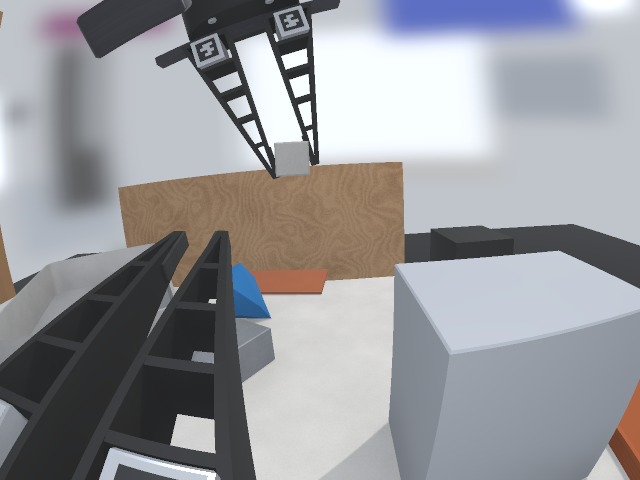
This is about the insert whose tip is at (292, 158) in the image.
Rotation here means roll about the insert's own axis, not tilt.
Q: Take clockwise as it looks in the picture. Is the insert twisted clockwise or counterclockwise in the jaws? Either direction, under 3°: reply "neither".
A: clockwise

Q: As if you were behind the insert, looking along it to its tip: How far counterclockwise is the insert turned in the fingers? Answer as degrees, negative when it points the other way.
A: 16

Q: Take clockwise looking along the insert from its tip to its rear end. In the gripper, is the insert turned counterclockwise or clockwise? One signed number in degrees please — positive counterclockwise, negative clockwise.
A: -16
